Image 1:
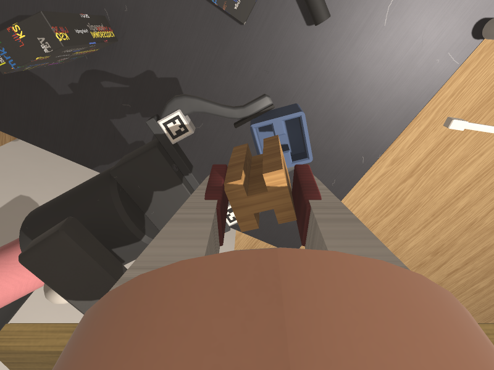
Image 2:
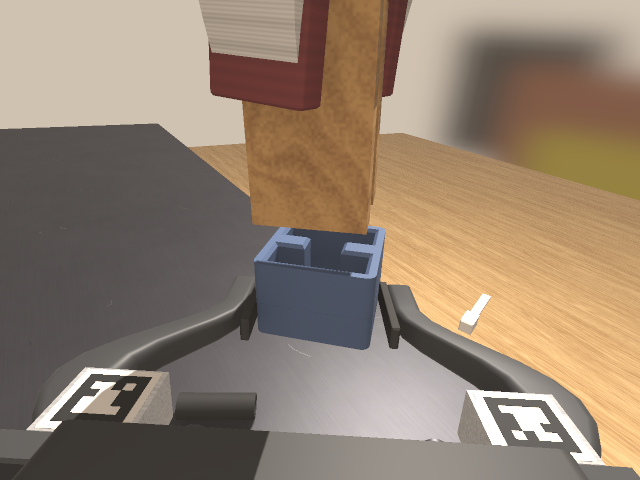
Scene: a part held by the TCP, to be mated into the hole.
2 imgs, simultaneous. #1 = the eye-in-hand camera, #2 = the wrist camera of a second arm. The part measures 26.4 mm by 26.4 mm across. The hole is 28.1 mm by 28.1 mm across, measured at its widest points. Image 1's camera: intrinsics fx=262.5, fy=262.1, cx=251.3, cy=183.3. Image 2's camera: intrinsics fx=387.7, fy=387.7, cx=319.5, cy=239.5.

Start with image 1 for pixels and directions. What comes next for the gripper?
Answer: Move the part 13.7 mm right and 2.6 mm closer to the camera. Then push it straight in.
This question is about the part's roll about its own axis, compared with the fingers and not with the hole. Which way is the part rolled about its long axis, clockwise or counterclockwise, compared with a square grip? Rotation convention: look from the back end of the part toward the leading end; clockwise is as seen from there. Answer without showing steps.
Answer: Counterclockwise
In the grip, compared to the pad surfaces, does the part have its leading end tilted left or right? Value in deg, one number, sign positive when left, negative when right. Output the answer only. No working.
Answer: -3
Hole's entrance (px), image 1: (282, 144)
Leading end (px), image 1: (261, 161)
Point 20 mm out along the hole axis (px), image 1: (285, 156)
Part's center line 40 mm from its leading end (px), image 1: (260, 196)
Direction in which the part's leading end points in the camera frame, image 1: [0.05, -0.47, 0.88]
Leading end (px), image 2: (319, 207)
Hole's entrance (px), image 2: (325, 243)
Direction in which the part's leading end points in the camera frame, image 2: [0.00, 0.89, 0.45]
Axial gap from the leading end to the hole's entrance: 17.0 mm
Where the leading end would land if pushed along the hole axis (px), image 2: (318, 265)
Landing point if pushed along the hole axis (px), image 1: (261, 151)
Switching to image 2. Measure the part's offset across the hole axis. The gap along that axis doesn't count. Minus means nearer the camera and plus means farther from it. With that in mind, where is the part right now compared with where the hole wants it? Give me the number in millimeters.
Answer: -13.8 mm
